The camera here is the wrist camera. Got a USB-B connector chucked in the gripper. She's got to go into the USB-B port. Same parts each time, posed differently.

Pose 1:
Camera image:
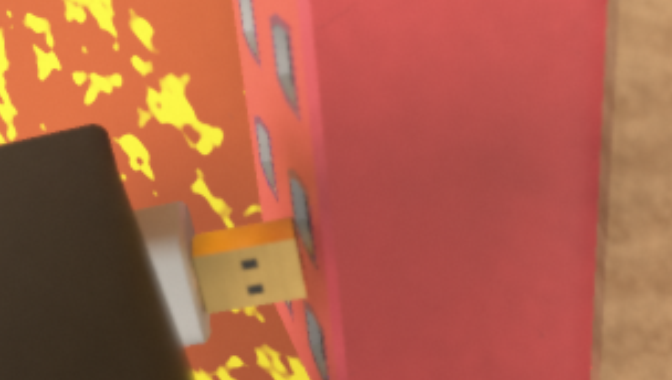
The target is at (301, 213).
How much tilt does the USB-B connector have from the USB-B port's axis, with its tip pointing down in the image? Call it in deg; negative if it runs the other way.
2
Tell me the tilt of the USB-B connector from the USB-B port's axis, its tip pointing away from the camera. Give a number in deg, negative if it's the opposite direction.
-10
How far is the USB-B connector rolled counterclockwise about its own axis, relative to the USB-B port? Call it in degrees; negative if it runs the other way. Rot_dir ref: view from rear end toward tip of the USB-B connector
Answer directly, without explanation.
0
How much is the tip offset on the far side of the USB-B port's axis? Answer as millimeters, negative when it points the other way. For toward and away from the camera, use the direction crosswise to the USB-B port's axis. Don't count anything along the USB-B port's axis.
-2.1
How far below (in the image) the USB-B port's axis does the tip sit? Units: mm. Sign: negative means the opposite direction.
4.4
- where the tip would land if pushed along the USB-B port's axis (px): (313, 249)

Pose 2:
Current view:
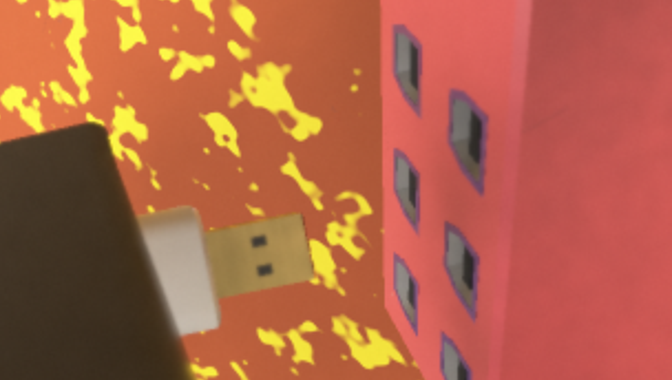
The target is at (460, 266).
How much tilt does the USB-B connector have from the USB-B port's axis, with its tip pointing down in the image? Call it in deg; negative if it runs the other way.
0
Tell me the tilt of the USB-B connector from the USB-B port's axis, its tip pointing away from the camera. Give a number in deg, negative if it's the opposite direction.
0
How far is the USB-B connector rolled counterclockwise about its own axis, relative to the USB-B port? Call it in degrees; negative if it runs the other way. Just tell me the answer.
33
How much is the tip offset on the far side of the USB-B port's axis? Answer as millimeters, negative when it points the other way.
-4.3
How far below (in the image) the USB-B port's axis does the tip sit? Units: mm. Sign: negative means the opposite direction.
-6.6
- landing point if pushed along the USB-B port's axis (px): (459, 211)

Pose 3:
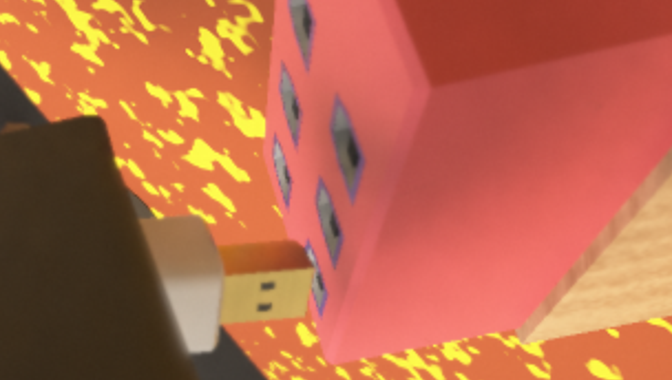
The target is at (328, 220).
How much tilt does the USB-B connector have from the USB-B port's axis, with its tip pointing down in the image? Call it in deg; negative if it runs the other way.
7
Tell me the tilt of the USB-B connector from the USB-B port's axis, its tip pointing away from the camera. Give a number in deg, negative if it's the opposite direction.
9
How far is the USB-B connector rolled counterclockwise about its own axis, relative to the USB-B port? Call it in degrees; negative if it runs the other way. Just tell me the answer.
26
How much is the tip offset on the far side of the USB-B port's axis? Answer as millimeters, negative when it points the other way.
-1.7
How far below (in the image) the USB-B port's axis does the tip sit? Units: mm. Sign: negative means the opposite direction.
6.0
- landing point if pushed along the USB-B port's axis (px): (341, 265)

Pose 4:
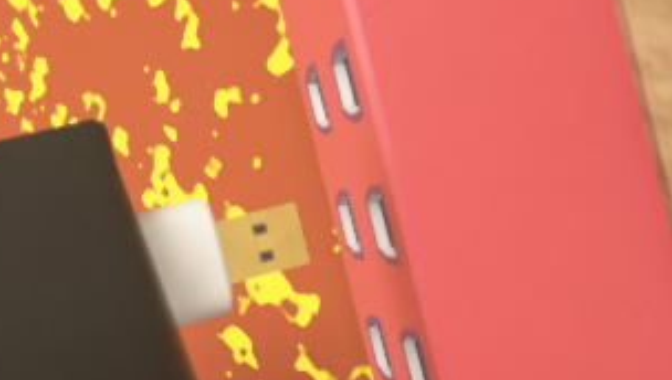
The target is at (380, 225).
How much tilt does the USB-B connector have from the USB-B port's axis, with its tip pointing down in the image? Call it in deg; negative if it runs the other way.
-1
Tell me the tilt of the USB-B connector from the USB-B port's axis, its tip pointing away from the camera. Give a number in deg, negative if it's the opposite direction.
15
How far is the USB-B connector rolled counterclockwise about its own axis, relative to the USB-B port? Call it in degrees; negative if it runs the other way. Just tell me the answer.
1
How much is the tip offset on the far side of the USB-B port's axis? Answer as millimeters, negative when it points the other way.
-0.7
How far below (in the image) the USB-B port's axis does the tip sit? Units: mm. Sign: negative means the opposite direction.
-1.7
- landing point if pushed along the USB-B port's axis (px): (378, 212)

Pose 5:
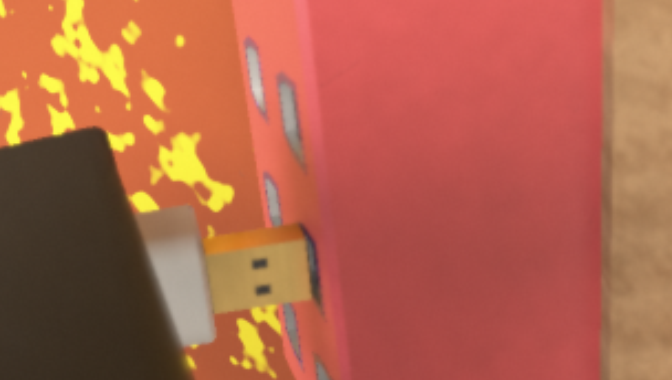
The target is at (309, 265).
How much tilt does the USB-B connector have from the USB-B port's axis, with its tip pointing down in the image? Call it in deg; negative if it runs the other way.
3
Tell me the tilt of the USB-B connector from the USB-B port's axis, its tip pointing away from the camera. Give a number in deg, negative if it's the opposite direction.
-3
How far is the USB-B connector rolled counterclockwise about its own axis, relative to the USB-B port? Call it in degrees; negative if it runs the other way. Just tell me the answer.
0
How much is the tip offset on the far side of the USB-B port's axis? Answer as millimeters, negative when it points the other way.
-0.7
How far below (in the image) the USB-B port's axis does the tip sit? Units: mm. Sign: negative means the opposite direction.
-1.2
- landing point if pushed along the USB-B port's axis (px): (308, 255)

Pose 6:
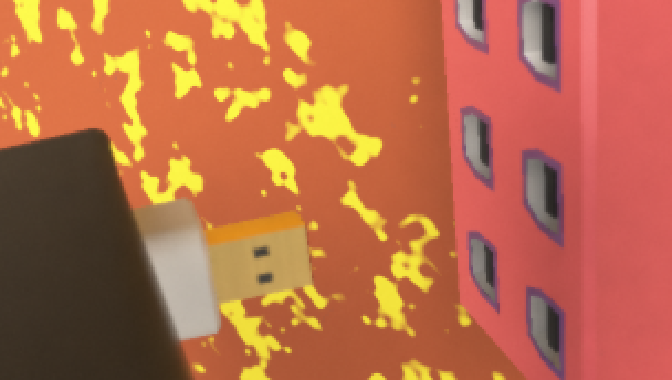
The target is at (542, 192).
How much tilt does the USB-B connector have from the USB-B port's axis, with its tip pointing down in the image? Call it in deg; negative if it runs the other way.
0
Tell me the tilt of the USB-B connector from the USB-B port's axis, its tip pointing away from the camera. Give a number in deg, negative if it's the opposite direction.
0
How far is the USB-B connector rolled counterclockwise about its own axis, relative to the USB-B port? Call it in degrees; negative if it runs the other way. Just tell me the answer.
0
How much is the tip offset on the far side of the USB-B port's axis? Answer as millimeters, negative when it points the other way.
0.0
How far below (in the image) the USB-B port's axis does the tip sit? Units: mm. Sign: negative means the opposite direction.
0.0
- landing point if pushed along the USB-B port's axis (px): (542, 192)

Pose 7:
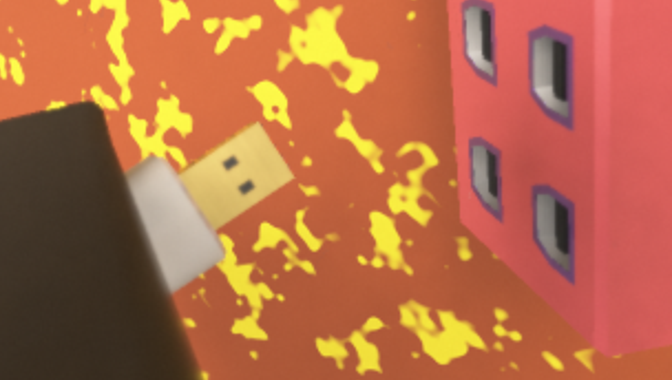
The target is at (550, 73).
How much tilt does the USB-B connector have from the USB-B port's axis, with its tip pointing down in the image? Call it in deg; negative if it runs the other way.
-22
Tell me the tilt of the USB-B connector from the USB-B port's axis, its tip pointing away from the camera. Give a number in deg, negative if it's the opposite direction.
4
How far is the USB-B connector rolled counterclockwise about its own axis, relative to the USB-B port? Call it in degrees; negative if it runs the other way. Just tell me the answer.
18
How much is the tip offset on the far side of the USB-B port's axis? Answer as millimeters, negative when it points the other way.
10.1
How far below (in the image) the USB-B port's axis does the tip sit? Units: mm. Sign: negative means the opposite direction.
1.4
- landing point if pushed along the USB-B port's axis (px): (514, 94)

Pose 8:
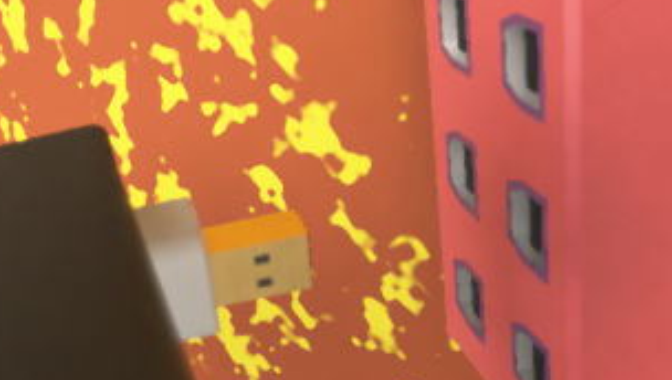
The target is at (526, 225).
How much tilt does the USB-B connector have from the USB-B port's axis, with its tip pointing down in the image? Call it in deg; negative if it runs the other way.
0
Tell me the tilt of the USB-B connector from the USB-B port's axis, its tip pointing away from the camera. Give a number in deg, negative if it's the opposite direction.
0
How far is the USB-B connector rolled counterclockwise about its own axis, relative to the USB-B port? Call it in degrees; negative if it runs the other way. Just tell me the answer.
-10
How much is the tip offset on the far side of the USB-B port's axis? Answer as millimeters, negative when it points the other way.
5.6
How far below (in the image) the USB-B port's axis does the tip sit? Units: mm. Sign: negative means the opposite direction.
-3.1
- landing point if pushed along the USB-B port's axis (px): (501, 203)
